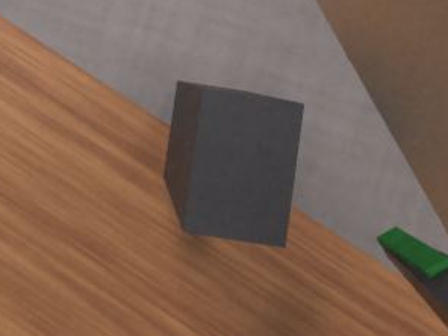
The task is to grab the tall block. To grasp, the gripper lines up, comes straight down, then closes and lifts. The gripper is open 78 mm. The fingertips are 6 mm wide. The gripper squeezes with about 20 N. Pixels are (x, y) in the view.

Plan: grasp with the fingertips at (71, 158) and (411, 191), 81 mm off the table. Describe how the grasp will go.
It's held firmly, and lifts cleanly.
